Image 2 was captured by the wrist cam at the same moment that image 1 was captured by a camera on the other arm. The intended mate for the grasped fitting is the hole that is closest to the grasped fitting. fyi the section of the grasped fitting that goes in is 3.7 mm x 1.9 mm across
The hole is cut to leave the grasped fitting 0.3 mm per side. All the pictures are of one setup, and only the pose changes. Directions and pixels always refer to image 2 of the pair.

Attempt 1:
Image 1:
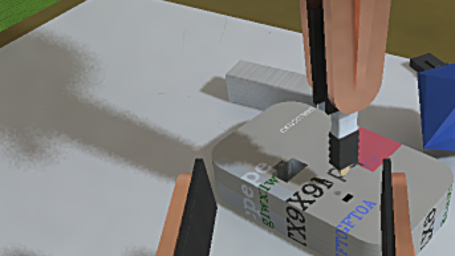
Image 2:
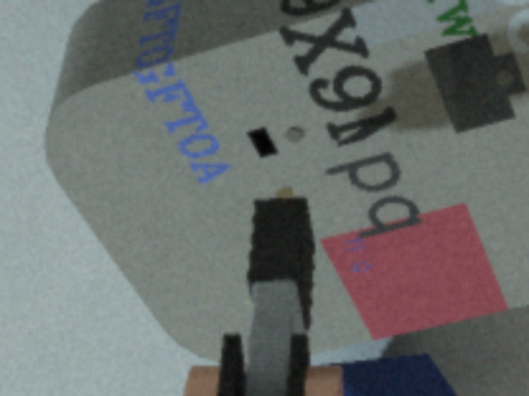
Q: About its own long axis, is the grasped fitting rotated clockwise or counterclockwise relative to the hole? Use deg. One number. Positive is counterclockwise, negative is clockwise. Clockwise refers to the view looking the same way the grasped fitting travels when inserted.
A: -14.9
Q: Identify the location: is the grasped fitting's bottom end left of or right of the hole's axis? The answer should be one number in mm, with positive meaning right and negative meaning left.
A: +3
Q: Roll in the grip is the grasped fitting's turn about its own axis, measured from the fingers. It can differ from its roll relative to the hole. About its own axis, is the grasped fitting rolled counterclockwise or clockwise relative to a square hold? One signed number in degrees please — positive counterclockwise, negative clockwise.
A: +4.1
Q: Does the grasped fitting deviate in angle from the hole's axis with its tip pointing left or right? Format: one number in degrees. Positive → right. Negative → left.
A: 0.0
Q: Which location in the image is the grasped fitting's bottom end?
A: (287, 192)
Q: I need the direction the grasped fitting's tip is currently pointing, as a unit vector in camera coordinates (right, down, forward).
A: [0.00, -0.80, 0.60]

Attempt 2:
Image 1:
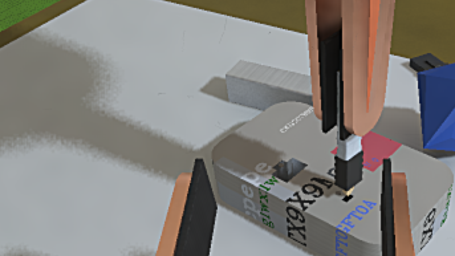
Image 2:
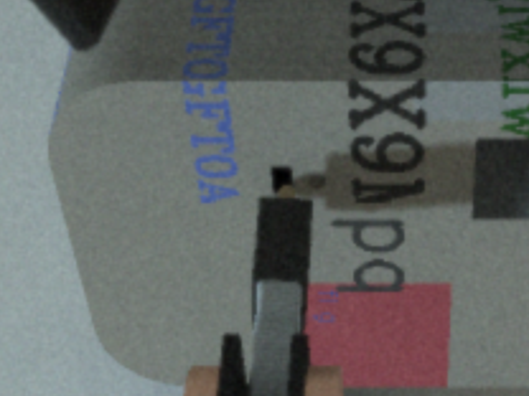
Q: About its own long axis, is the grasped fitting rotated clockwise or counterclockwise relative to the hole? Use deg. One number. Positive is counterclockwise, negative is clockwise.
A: -5.0
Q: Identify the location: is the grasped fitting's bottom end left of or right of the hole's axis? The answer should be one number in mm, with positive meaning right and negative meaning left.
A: +1
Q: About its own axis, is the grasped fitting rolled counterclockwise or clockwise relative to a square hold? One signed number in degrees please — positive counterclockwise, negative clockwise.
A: -5.0
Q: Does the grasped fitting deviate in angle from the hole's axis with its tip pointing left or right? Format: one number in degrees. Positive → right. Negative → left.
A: 0.0
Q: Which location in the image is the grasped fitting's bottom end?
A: (287, 191)
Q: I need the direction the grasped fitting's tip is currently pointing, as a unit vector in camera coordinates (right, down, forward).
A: [0.00, -0.80, 0.60]
